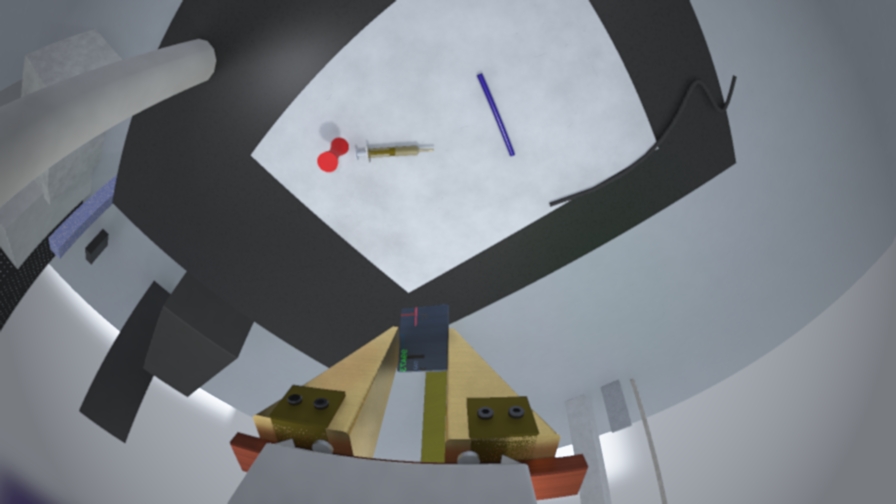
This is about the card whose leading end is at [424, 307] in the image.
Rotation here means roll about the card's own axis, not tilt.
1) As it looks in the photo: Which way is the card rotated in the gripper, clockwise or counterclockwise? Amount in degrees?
counterclockwise, 17°
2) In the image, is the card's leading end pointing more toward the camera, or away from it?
away
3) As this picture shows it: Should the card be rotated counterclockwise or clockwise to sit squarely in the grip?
clockwise
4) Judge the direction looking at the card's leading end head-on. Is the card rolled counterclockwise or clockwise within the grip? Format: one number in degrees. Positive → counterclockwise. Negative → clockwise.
-17
